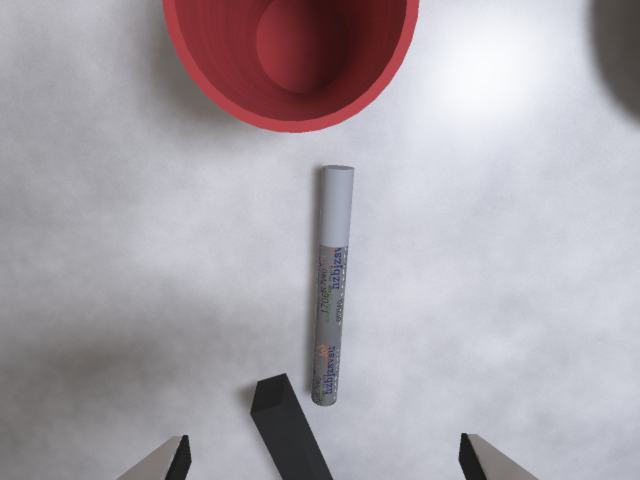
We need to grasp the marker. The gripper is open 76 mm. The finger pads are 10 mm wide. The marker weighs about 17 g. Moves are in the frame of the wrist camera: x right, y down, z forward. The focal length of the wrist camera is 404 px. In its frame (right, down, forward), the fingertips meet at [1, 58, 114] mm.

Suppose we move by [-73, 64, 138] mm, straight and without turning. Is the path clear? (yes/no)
no
